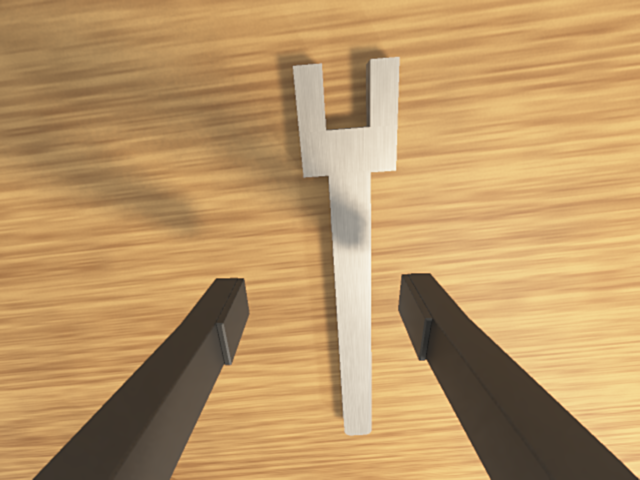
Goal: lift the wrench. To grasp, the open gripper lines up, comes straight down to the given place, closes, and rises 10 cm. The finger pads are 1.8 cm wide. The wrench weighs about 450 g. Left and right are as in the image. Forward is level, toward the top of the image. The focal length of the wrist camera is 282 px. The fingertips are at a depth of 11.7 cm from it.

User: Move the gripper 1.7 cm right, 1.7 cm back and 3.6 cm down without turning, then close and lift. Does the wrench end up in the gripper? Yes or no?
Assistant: Yes

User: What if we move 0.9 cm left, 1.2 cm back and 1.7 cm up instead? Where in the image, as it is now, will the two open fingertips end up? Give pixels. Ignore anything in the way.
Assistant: (215, 347) and (382, 343)

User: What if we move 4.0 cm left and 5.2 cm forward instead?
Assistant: (116, 167) and (300, 162)
